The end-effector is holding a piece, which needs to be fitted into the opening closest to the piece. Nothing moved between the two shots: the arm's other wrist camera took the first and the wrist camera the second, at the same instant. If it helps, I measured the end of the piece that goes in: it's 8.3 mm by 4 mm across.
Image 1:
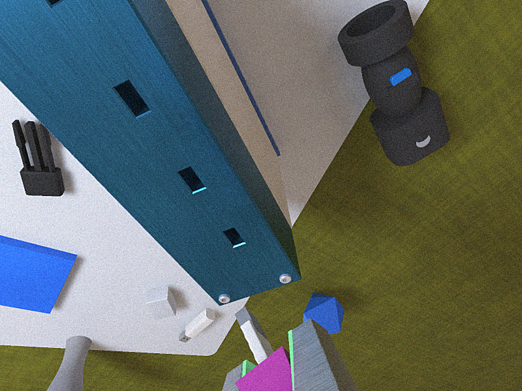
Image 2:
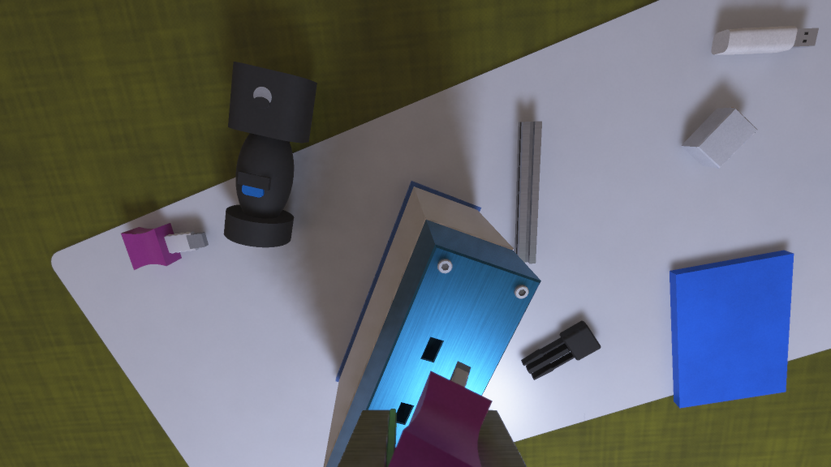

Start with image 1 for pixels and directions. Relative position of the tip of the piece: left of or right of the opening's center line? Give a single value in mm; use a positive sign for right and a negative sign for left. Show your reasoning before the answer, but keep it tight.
Tip at (245, 315), opening at (233, 237)
Gap along the axis ≈ 25.3 mm
Pushed straight in, it lands at (242, 254)
Its miss has a component of 8.6 px right
Scale that way ≈ 2.7 px/mm
Offset = 8.6 / 2.7 = 3.2 mm
So: 3.2
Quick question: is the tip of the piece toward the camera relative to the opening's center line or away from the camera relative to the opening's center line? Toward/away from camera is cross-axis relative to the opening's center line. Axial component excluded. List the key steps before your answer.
Image 1: tip at (245, 315), opening at (233, 237)
Image 2: tip at (459, 375), opening at (432, 349)
Let g be the gap along the axis, d the offset away from image 1's camera, and s the offset to the right in image 1
s ≈ 3.2 mm
In image 1 it looks 24.9 mm out along the axis: 0.73 g + 0.69 d - 0.01 s = 24.9
In image 2 it looks 8.1 mm out along the axis: 0.58 g - 0.45 d - 0.68 s = 8.1
Solving: g = 25.1 mm, d = 9.5 mm
So: Away
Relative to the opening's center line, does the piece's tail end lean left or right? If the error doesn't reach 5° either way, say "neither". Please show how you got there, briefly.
Tip at (245, 315)
20 mm back along its center line: (272, 370)
If it were straight, that would be at (248, 382)
The difference has a component of 24.7 px right
At about 3.66 px/mm, that's 24.7 / 3.66 = 6.7 mm
Its tail end leans asin(6.7 / 20) = 20° that way, so its tip points left
So: Right
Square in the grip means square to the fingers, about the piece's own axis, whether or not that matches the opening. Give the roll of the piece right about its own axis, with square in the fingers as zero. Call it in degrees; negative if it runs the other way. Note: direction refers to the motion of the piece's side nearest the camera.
20
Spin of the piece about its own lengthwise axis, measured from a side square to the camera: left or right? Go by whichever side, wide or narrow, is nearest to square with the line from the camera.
Left
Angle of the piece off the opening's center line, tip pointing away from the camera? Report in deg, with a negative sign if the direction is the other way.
9
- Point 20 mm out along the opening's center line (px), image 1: (234, 284)
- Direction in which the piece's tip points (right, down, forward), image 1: [-0.41, -0.45, 0.79]
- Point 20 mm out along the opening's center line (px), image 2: (439, 389)
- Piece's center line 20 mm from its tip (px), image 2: (445, 419)
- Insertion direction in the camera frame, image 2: [-0.07, -0.30, 0.95]
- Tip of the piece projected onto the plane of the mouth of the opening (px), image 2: (445, 327)
